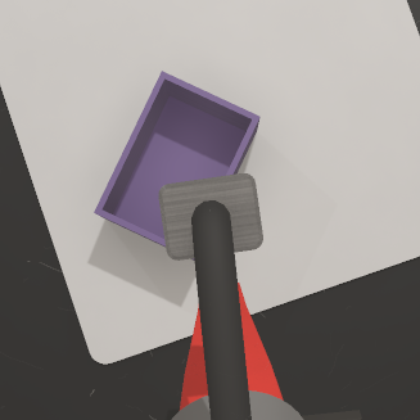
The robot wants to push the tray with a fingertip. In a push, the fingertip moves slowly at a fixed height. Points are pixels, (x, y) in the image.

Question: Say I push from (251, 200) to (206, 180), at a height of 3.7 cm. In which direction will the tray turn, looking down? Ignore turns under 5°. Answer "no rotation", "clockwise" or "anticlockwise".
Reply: no rotation
